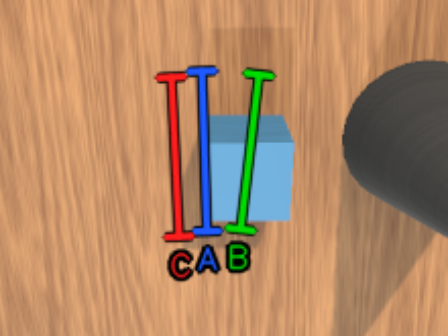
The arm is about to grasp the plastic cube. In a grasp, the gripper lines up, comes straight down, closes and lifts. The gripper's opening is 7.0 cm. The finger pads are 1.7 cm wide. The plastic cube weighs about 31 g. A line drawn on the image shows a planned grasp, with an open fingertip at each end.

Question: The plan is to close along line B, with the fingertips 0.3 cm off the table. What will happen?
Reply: It's held firmly, and lifts cleanly.
